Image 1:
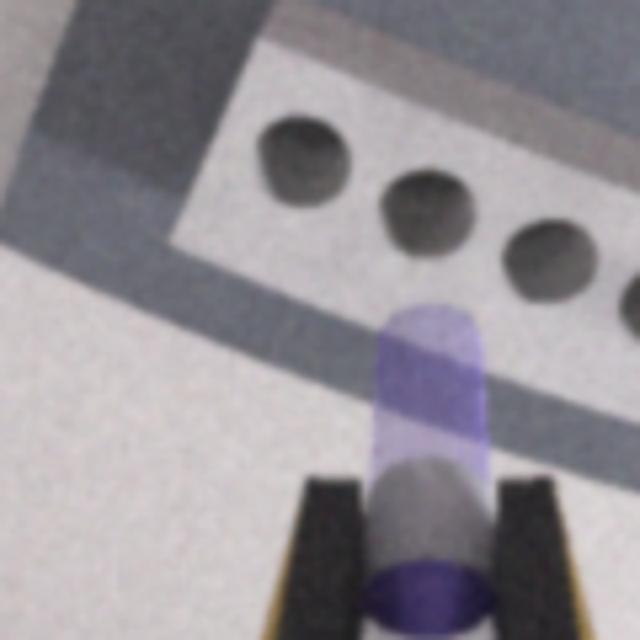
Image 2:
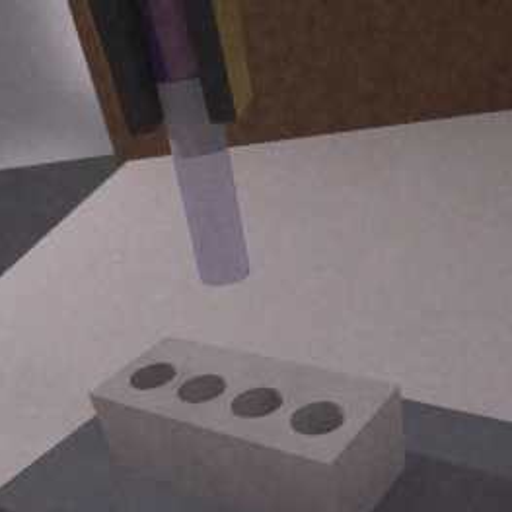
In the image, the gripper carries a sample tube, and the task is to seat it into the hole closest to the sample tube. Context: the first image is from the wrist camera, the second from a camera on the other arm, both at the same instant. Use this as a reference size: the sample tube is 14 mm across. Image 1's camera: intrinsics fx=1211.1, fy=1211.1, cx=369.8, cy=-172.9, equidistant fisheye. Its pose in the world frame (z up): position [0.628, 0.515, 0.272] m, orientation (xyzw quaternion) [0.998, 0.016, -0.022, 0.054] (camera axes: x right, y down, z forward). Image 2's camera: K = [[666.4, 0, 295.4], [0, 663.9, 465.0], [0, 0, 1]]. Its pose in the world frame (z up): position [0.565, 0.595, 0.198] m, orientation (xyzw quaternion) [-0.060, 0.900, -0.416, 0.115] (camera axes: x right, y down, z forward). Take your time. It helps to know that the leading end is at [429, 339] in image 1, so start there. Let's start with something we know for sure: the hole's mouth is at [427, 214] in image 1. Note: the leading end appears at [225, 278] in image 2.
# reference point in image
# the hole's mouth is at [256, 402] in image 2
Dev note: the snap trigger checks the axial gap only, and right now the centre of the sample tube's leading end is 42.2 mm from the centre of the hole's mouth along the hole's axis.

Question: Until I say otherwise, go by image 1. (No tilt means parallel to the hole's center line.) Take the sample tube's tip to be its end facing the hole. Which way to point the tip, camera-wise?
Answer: Away from the camera.
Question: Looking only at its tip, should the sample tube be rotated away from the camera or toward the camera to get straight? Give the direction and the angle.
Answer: Away from the camera, 6°
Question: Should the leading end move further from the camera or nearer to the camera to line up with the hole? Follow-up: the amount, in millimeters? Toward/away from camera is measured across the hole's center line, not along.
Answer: 0.0 mm
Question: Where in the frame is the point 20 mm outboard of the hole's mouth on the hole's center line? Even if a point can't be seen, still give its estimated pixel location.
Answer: [426, 267]
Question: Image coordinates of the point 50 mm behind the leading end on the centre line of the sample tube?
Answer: [428, 609]
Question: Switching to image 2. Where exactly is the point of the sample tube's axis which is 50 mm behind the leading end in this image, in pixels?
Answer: [184, 72]
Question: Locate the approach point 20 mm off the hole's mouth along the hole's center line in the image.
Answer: [244, 347]
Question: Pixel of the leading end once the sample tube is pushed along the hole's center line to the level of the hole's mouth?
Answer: [255, 402]
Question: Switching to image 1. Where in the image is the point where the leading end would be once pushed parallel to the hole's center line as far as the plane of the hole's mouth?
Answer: [430, 214]
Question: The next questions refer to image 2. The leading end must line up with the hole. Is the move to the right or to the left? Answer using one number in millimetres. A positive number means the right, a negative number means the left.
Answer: 0.5
